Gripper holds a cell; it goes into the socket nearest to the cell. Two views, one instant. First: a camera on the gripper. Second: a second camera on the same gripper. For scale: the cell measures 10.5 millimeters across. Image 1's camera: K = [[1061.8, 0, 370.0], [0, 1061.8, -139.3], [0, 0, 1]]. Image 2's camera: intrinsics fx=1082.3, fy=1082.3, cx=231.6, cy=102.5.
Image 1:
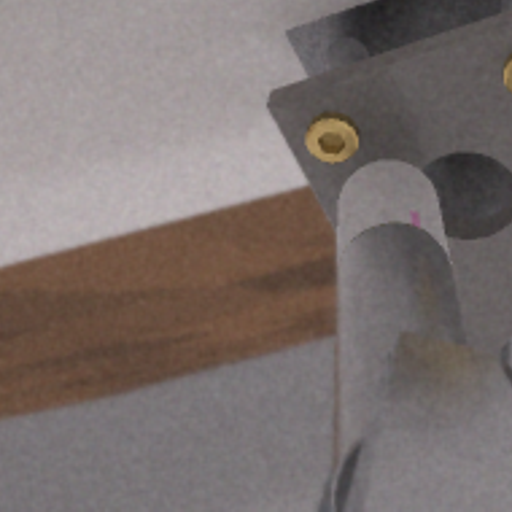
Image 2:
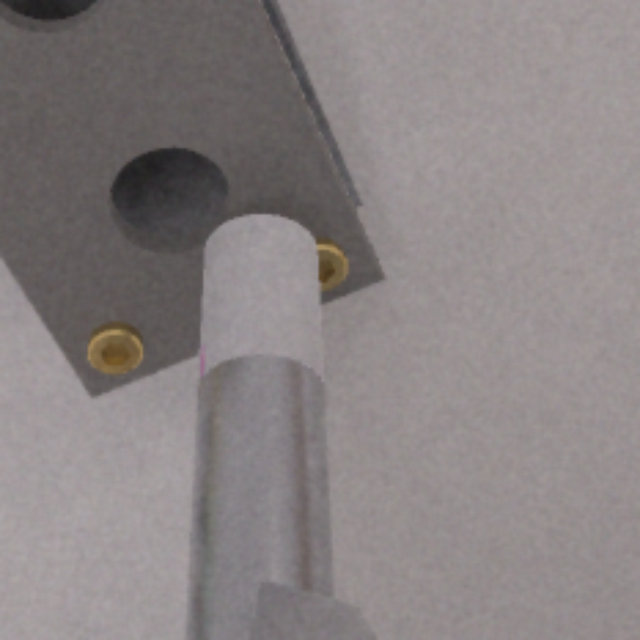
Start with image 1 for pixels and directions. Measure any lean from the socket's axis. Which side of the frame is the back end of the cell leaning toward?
Right

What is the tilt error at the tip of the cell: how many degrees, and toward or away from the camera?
17° away from the camera

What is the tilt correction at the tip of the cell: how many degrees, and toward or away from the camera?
17° toward the camera

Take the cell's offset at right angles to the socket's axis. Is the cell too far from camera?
No

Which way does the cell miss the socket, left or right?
left

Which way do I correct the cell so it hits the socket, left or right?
right

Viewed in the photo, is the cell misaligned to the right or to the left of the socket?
Left
